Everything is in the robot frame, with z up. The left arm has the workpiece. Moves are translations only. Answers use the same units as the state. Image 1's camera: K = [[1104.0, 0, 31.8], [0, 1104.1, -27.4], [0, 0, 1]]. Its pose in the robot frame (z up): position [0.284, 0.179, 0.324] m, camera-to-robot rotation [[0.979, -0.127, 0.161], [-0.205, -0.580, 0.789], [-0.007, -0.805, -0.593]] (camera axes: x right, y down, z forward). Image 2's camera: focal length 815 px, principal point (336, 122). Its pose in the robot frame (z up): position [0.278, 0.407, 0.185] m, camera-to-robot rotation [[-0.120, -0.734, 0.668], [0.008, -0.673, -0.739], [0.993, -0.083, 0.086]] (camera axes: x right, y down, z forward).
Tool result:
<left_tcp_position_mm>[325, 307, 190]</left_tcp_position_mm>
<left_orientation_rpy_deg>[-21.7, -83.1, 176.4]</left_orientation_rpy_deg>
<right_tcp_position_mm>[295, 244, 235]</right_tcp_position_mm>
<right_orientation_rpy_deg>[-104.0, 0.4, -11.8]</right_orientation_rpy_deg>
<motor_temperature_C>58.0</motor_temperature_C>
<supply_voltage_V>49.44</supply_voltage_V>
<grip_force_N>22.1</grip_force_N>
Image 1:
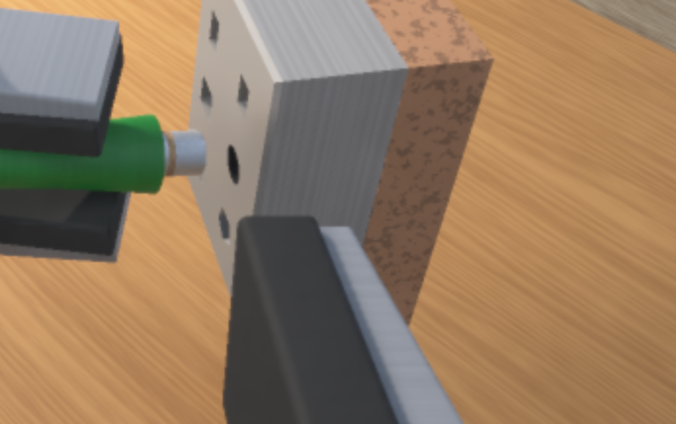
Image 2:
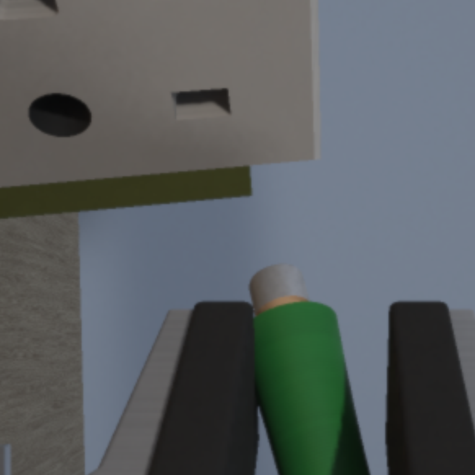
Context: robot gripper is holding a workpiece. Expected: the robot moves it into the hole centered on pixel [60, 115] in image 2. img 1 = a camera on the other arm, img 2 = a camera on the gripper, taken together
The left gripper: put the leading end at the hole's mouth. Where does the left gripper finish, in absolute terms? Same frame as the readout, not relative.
[341, 327, 163]
